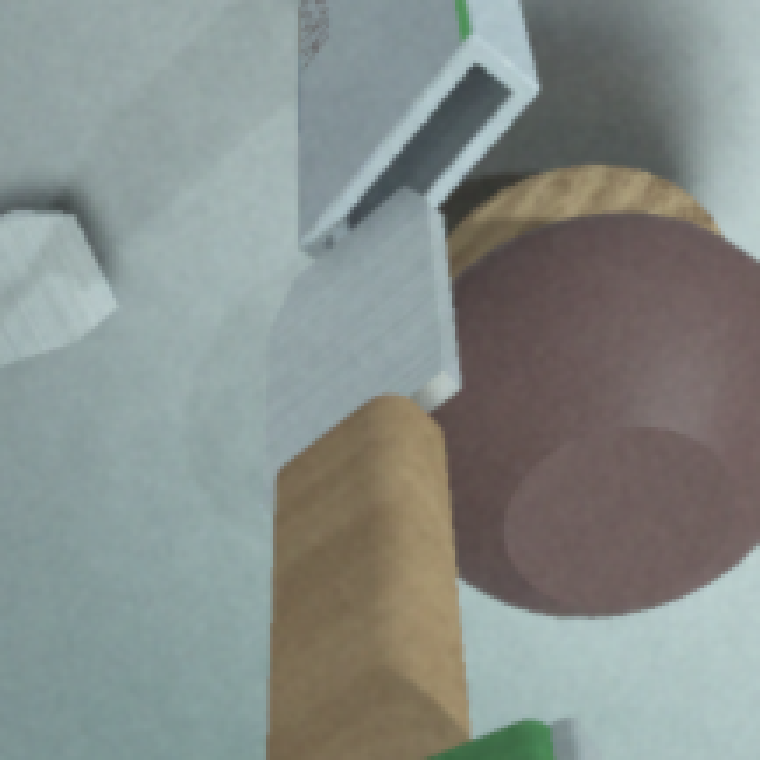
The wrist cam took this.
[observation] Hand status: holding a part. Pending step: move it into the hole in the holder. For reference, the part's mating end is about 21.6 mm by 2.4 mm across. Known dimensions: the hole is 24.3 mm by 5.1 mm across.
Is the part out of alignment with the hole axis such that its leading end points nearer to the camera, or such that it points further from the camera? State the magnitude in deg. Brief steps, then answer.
Leading end at (351, 236)
50 mm back along its center line: (360, 536)
If it were straight, that would be at (365, 539)
The difference has a component of 3.5 px nearer to the camera
At about 9.32 px/mm, that's 3.5 / 9.32 = 0.4 mm
Its tail end leans asin(0.4 / 50) = 0° that way
Answer: 0°
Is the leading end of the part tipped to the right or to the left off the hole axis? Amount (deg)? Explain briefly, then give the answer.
Leading end at (351, 236)
50 mm back along its center line: (360, 536)
If it were straight, that would be at (365, 539)
The difference has a component of 4.8 px to the left
At about 11.93 px/mm, that's 4.8 / 11.93 = 0.4 mm
Its tail end leans asin(0.4 / 50) = 0° that way
Answer: 0°
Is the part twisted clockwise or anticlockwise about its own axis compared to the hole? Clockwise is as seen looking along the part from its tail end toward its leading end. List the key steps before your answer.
Across its leading end, its midline runs from (298, 281) to (408, 188)
Matched to the hole, that would run from (307, 288) to (398, 180)
So it's rolled about 10° clockwise
Answer: Clockwise
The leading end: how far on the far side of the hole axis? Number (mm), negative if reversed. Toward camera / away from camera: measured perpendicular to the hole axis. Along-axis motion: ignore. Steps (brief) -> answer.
Leading end at (351, 236), hole at (414, 172)
Gap along the axis ≈ 1.3 mm
Pushed straight in, it lands at (351, 230)
Its miss has a component of 51.1 px further from the camera
Scale that way ≈ 8.99 px/mm
Offset = 51.1 / 8.99 = 5.7 mm
Answer: 5.7
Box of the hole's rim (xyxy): [322, 62, 513, 271]
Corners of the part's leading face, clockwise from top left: (294, 277), (404, 184), (411, 192), (302, 285)
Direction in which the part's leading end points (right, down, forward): [0.02, -0.74, 0.68]
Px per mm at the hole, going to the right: 9.8
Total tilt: 1°
